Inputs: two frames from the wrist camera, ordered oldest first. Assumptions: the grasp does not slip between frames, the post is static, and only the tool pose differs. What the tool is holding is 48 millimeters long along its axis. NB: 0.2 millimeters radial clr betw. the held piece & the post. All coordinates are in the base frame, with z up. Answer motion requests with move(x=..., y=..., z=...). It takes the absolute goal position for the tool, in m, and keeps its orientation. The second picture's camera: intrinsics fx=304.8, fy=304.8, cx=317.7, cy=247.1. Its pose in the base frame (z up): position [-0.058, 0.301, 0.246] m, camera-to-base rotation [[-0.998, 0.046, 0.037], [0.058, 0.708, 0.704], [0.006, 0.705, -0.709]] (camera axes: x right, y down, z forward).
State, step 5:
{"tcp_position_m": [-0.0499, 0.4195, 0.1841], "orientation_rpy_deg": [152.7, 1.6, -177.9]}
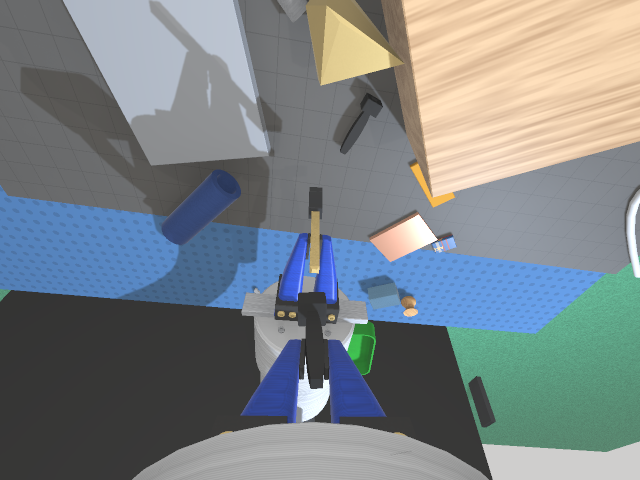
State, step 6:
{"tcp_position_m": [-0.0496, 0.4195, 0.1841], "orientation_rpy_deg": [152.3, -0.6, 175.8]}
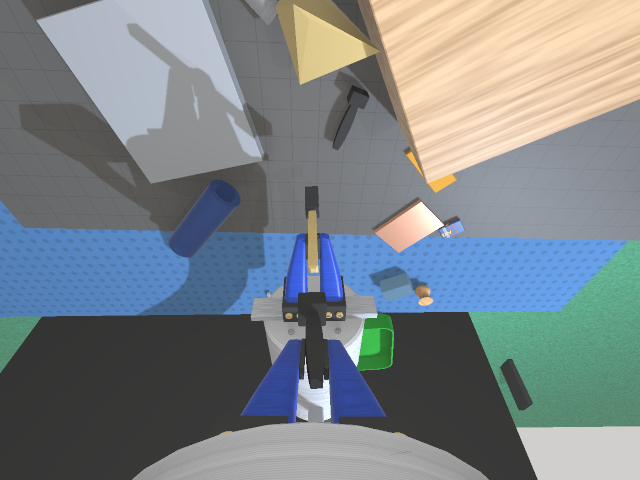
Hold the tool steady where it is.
move(x=-0.0496, y=0.4195, z=0.1841)
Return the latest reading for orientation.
[152.3, -0.6, 175.8]
